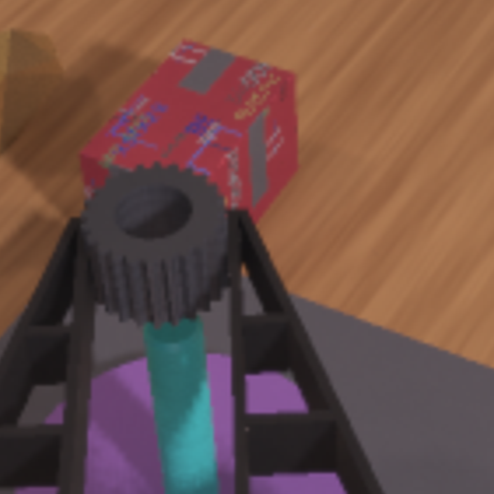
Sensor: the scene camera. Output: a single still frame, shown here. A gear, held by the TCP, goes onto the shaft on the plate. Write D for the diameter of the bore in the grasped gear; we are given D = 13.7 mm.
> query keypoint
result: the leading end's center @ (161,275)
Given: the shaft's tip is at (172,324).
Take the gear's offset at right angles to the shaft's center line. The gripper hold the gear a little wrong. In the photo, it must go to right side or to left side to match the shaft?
Right side
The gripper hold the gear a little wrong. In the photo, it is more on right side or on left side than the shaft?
Left side
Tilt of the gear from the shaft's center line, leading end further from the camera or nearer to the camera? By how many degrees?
0 deg
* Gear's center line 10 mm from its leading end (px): (156,235)
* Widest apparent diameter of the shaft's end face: 49 px
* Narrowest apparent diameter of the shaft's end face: 37 px
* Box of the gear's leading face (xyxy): [98, 230, 223, 322]
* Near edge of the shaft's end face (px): (174,343)
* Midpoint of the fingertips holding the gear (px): (161,237)
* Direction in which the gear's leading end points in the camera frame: [0.06, 0.78, 0.63]
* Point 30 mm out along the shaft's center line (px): (159,209)
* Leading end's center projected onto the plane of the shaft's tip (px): (167,324)
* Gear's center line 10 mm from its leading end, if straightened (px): (156,235)
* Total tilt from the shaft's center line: 0 deg
